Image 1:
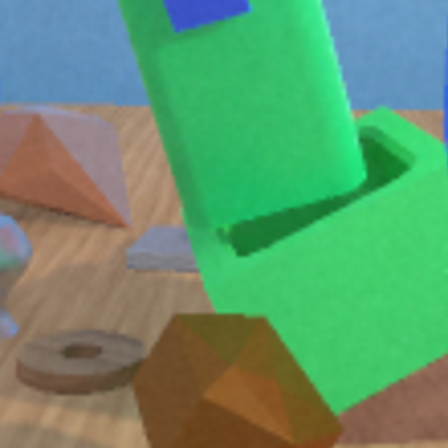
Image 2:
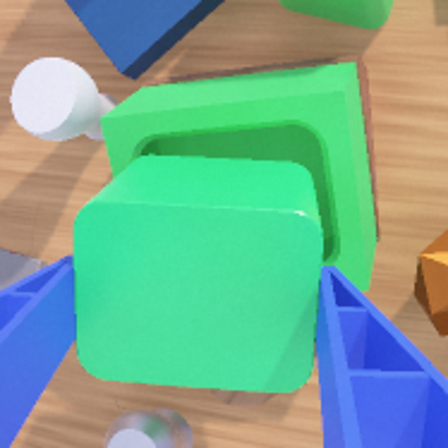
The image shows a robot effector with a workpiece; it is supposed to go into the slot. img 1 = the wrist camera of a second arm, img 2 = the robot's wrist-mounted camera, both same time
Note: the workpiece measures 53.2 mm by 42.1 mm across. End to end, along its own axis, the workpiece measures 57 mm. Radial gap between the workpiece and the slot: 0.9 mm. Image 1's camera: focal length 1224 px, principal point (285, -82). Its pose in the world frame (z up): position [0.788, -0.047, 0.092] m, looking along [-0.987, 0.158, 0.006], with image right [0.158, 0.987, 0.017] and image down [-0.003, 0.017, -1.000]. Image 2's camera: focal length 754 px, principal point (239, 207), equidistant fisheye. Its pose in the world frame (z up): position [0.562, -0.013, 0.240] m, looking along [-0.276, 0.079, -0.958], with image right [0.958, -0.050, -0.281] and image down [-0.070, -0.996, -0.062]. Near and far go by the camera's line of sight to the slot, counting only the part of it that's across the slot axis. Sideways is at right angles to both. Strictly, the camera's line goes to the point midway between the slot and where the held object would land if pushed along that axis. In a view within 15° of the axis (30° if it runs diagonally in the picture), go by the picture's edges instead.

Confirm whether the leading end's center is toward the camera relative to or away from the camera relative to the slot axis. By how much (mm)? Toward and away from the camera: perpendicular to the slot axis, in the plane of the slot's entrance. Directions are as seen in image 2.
away, 6 mm
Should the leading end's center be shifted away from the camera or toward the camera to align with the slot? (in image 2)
toward
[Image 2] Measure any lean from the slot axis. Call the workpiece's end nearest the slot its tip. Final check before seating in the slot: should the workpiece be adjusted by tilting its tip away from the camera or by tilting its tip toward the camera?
It should be adjusted by tilting its tip 13.4° toward the camera.
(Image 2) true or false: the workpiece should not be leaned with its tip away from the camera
true
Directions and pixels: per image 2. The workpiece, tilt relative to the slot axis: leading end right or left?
left
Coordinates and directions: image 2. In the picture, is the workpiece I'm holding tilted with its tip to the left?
Yes
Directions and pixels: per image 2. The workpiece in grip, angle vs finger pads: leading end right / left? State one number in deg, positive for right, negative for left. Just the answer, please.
0.0
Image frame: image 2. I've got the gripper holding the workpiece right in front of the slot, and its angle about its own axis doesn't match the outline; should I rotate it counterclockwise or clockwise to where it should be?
Rotate it 11.0° counterclockwise.
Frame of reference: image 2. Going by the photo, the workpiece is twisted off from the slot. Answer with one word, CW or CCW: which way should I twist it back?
CCW
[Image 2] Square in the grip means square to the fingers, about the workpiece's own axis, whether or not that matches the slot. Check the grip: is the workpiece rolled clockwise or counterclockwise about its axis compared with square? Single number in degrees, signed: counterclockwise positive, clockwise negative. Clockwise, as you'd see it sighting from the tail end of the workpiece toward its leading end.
-1.2
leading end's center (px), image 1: (273, 161)
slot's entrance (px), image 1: (306, 185)
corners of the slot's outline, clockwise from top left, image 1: (212, 202), (361, 125), (416, 166), (238, 260)
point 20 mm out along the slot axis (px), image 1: (270, 111)
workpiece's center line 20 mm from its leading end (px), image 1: (252, 86)
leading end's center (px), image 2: (217, 230)
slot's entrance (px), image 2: (234, 205)
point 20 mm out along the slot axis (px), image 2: (216, 234)
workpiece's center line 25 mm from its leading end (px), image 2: (208, 256)
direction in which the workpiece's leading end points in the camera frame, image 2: [0.06, -0.24, 0.97]
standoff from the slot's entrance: 8 mm
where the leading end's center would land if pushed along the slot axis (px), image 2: (224, 219)
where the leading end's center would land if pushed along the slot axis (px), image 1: (287, 190)
